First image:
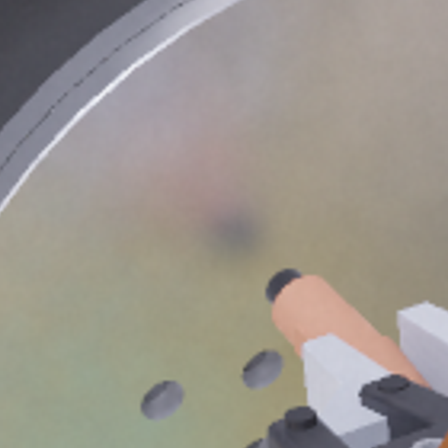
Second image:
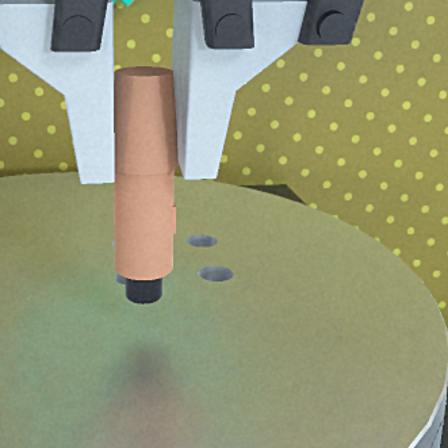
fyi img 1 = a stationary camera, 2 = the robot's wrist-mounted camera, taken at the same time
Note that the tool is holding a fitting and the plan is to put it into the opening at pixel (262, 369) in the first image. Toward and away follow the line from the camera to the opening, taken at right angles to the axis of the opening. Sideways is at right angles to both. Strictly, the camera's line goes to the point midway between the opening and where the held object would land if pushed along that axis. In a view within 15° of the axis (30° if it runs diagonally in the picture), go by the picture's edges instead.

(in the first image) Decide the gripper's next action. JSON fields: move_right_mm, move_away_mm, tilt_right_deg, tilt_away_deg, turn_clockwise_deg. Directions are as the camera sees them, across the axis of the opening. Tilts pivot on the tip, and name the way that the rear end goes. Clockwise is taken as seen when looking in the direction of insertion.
{"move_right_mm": -11.6, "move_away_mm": 18.4, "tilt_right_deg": -1, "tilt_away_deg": 2, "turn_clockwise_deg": 0}
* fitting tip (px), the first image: (283,286)
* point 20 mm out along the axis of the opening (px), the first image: (322,437)
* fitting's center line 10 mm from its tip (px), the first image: (314,318)
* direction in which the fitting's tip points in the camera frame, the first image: [-0.49, -0.51, 0.71]
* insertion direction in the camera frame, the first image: [-0.49, -0.53, 0.69]
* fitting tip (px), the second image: (143,295)
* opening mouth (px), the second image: (132,277)
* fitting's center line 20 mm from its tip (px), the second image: (143,193)
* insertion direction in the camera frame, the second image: [0.00, 0.97, 0.22]
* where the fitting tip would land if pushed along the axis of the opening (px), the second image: (143,328)
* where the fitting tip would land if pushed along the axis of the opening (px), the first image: (263,264)
